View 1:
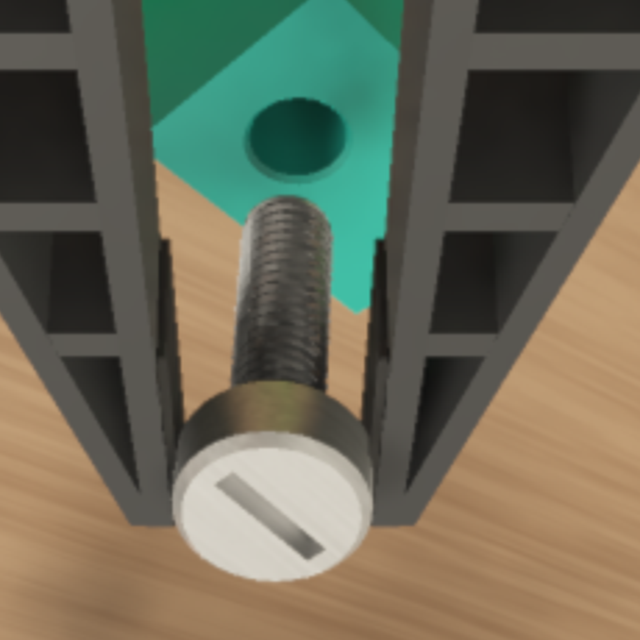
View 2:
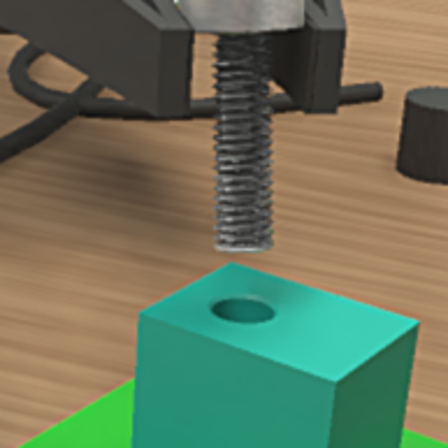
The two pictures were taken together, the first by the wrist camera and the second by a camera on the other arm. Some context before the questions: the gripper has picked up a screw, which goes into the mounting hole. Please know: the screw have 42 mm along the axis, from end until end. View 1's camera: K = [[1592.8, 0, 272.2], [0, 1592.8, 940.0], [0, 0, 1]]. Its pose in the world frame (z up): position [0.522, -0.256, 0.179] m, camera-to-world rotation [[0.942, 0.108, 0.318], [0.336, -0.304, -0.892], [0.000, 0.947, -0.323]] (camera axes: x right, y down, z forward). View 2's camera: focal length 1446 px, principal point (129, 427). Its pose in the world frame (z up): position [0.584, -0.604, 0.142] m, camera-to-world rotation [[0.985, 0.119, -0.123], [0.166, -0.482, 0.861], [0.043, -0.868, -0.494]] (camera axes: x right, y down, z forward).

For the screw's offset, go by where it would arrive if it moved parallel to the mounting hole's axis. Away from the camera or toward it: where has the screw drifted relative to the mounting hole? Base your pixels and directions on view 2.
Toward it
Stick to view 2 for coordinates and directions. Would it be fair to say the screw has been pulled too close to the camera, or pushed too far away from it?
pulled
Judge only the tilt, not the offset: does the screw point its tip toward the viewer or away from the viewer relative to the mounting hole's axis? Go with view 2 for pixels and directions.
toward
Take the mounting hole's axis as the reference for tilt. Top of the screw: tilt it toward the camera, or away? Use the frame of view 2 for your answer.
Toward
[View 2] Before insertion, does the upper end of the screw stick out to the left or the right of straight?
left
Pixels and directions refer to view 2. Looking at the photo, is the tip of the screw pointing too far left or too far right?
It's pointing too far right.
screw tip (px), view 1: (287, 233)
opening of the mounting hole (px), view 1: (297, 142)
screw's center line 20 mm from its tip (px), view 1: (280, 358)
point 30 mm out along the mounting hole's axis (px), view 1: (299, 370)
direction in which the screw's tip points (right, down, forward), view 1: [0.04, -0.86, 0.51]
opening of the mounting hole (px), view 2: (243, 308)
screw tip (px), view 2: (243, 247)
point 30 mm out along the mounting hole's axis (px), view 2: (259, 134)
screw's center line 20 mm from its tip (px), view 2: (242, 122)
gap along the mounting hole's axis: 11.4 mm
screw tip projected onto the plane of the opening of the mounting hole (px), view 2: (238, 311)
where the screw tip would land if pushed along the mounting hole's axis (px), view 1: (287, 150)
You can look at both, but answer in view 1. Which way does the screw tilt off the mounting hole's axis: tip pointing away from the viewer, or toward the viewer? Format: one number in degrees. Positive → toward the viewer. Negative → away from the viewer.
-12
